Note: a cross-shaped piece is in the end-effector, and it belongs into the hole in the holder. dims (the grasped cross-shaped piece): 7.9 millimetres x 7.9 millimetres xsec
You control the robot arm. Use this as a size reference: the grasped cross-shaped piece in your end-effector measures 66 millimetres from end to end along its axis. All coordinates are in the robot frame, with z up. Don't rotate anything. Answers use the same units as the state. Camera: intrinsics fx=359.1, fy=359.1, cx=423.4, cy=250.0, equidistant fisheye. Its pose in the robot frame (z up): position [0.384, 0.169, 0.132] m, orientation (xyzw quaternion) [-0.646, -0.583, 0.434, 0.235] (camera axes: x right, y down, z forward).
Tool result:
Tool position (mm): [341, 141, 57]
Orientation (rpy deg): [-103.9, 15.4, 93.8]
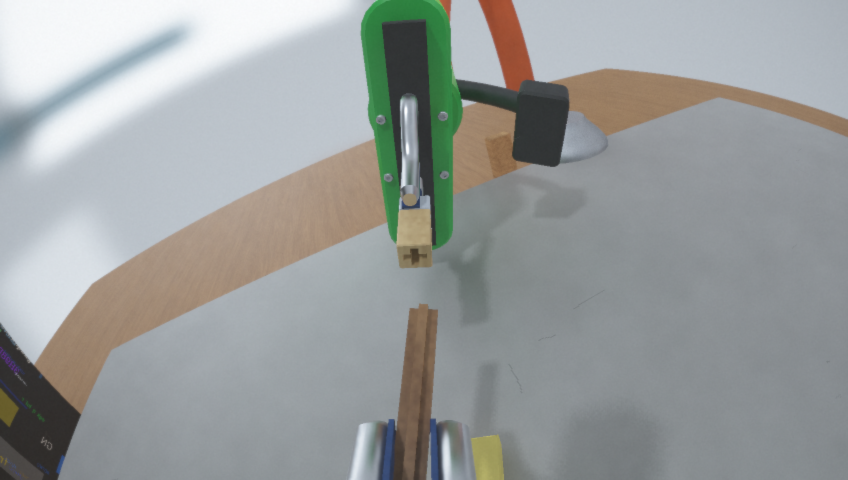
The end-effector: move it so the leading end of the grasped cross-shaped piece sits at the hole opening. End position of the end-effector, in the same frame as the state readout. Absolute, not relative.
[314, 137, 58]

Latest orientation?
[-103.9, 15.4, 93.8]

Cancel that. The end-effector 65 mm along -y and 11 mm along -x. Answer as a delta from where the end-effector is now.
[-11, -65, 0]
